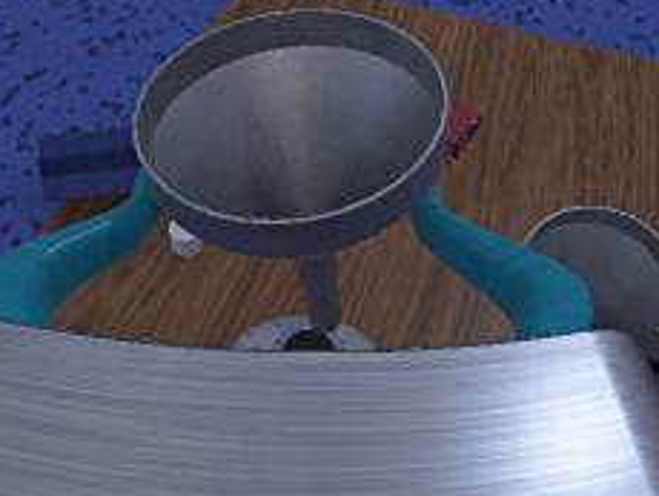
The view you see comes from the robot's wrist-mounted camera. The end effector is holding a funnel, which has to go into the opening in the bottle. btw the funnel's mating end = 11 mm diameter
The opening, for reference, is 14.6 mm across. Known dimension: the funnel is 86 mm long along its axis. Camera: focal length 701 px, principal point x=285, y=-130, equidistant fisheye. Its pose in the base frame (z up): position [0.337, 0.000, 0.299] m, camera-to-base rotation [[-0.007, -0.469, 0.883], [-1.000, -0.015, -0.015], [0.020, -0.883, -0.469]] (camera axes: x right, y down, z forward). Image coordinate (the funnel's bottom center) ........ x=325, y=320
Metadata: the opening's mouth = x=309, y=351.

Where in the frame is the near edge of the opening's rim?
x=305, y=373
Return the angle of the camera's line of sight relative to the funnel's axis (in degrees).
30°
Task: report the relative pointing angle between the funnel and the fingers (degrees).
81°
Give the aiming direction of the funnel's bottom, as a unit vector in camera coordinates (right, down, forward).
[0.12, 0.91, 0.39]
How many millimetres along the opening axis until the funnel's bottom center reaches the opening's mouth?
11 mm
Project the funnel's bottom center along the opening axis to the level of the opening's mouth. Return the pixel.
x=322, y=335
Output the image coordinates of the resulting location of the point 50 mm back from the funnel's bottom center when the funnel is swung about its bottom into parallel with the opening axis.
x=339, y=226
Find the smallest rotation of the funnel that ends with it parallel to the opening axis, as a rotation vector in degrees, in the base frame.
[8, -5, 0]
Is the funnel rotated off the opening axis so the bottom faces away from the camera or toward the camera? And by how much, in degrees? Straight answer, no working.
Toward, 4°
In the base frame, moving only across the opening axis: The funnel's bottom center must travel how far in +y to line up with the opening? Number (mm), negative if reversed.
4
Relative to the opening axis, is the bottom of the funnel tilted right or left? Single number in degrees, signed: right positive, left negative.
9
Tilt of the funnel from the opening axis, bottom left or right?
Right
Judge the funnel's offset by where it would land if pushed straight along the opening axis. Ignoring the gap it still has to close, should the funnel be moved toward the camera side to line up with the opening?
Yes
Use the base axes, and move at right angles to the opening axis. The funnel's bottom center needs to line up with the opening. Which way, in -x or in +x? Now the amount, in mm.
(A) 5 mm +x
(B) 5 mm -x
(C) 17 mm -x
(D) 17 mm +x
B
